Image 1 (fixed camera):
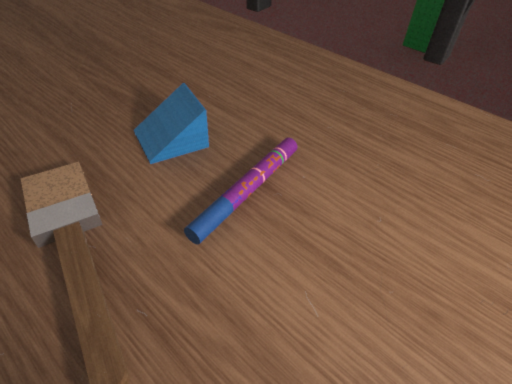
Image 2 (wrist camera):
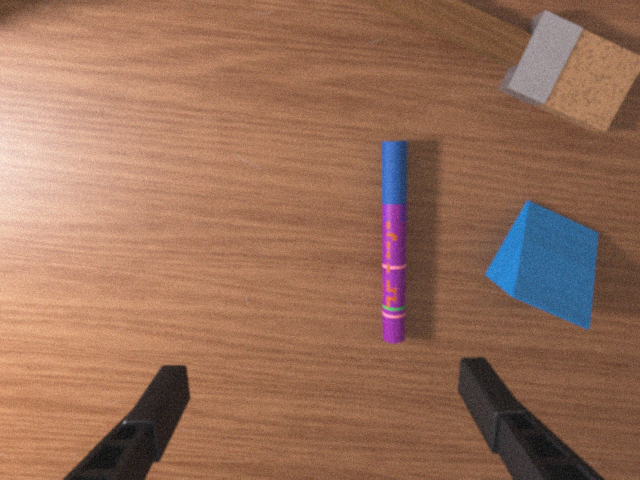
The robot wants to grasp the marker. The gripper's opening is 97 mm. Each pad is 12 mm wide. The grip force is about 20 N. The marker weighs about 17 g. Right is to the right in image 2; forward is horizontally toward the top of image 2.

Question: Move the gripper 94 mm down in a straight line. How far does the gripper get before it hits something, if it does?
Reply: All the way
